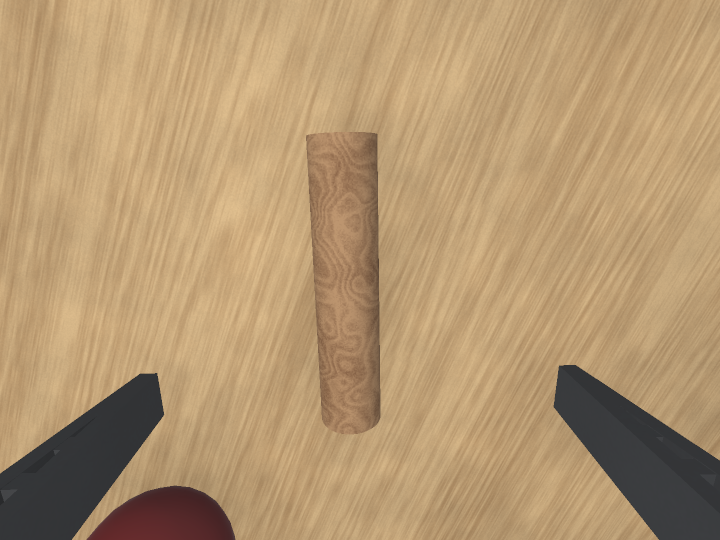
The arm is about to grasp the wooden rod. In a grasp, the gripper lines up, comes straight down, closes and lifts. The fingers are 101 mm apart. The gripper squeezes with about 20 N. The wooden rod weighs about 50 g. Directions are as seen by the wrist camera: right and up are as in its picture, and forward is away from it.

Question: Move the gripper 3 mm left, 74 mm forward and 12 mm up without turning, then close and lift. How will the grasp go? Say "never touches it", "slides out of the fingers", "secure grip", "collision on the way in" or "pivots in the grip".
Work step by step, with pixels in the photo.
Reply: Open fingertips: (239, 314) and (464, 309)
Their height above the table: 17 mm
Way in: clear.
The fingers overlap it by 12 mm from their tips.
Width at the pads: 27 mm
Once gripped, the pads press on it about 10° from head-on.
Weight: about 50 g
Center of mass: (346, 288), 10 mm horizontally from the middle of where it's gripped
The pads can hold that.
Answer: secure grip

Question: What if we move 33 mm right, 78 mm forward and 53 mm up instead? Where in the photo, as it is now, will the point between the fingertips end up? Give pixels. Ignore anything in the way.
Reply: (430, 222)

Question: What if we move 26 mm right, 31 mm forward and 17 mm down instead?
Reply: (437, 411)
